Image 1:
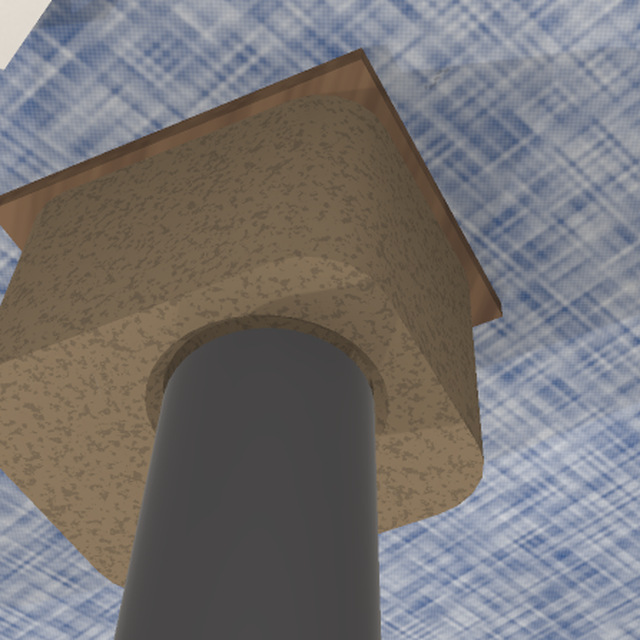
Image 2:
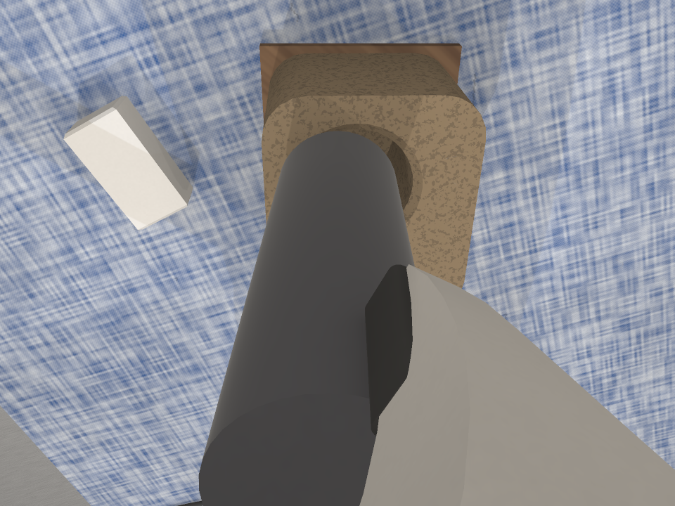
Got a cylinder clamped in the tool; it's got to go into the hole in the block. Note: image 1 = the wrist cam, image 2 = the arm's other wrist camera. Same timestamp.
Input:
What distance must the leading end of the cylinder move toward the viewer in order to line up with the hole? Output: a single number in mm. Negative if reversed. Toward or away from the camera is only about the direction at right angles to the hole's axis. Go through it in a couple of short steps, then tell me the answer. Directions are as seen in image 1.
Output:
Image 1: tip at (269, 413), hole at (267, 406)
Image 2: tip at (337, 188), hole at (355, 188)
Let g be the gap along the axis, d the offset away from image 1's camera, and s the offset to the right in image 1
s ≈ 0.3 mm
In image 1 it looks 0.8 mm out along the axis: 0.72 g + 0.69 d = 0.8
In image 2 it looks -3.9 mm across the axis (right is positive): 0.72 d + 0.69 s = -3.9
Solving: g = 6.6 mm, d = -5.7 mm
Answer: -5.7
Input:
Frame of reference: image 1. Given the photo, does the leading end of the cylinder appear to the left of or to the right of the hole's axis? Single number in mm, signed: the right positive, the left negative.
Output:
+0.3
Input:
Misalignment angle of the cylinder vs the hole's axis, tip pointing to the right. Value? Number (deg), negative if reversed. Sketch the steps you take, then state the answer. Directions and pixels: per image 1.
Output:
Tip at (269, 413)
30 mm back along its center line: (252, 609)
If it were straight, that would be at (245, 626)
The difference has a component of 5.1 px to the right
At about 9.66 px/mm, that's 5.1 / 9.66 = 0.5 mm
Its rear end leans asin(0.5 / 30) = 1° that way, so its tip points to the left
Answer: -1
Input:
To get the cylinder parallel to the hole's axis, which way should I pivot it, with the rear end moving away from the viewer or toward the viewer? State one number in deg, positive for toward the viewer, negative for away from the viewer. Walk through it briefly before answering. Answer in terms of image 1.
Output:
If it were straight, the cylinder would be seen about 46° from end-on
It's seen about 41° from end-on
Its rear end leans 46 - 41 = 5° toward the viewer, so its tip points away from the viewer
Answer: -5
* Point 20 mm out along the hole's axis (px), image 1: (253, 530)
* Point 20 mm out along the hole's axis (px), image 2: (363, 230)
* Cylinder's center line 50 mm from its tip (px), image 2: (334, 315)
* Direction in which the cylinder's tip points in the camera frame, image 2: [0.01, -0.47, 0.88]
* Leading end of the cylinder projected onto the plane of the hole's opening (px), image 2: (336, 176)
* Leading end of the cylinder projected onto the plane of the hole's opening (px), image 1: (273, 376)
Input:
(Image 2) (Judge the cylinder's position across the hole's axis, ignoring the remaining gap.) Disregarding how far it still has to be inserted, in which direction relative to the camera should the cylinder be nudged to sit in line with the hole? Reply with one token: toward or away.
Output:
away
